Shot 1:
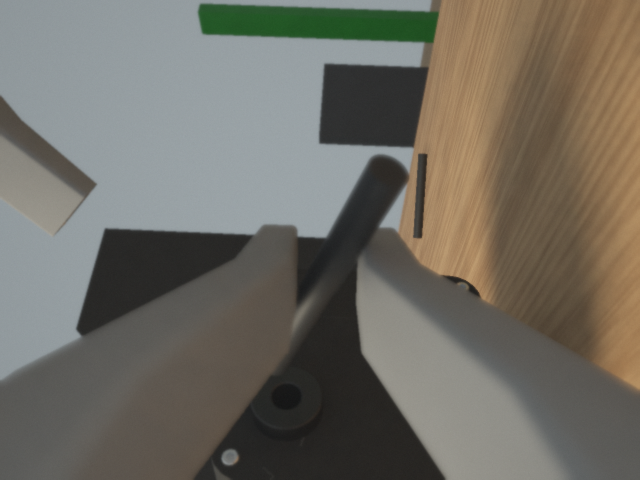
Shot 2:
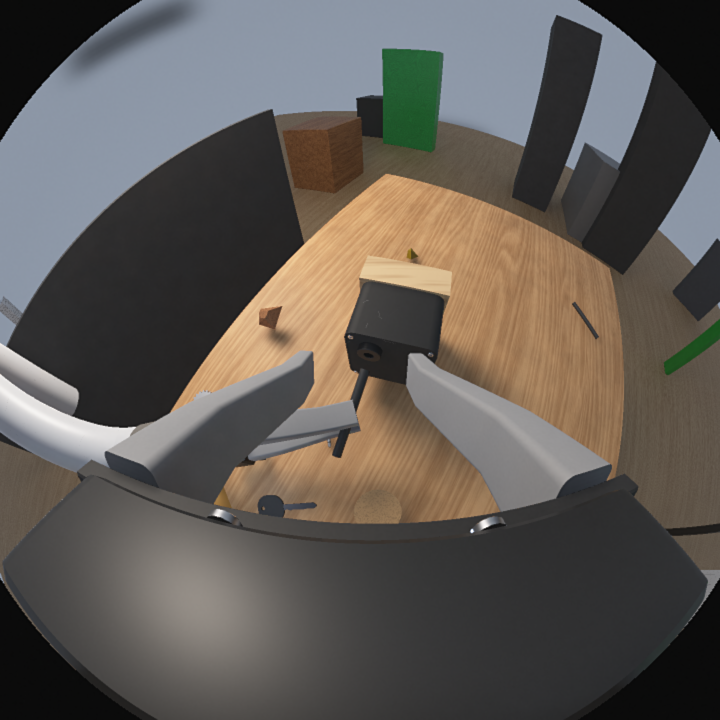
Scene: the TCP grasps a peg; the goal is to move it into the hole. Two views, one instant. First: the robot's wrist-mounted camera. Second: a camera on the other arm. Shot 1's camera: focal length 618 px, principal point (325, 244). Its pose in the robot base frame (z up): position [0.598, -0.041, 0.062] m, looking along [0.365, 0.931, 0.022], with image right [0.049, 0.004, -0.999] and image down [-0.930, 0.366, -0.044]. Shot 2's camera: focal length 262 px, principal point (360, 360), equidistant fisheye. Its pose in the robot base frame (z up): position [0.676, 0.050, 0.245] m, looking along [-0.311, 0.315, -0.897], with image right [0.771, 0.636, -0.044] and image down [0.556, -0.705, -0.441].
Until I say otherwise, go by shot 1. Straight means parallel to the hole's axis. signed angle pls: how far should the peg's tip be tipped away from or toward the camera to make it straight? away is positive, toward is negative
-8°
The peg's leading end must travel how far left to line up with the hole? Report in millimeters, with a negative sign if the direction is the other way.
-2.4
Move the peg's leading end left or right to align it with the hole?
Right
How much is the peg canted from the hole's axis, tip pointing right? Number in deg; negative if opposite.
-18
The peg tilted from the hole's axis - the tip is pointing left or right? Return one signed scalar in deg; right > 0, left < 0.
-18
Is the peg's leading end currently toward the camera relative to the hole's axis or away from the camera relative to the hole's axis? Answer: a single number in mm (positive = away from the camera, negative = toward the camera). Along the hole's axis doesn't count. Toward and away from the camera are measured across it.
+1.4
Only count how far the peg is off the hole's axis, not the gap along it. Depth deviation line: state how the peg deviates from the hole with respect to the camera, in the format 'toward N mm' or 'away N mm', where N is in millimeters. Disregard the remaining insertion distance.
away 1.4 mm
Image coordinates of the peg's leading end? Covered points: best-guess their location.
(274, 361)
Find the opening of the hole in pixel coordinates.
(286, 395)
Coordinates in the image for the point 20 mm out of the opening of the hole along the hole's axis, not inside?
(284, 347)
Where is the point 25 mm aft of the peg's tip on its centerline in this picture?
(307, 305)
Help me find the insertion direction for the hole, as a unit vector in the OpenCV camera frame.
[-0.02, 0.71, 0.70]
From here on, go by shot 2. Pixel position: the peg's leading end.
(365, 369)
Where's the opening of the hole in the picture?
(368, 355)
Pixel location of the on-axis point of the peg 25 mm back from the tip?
(354, 403)
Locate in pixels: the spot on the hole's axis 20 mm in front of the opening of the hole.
(361, 380)
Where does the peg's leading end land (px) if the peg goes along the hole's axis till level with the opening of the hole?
(369, 354)
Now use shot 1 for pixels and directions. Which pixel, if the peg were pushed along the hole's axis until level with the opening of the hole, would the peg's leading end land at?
(276, 391)
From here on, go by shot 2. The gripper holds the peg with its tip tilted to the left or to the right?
The tip is tilted to the right.
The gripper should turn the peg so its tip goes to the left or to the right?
So the tip goes to the left.
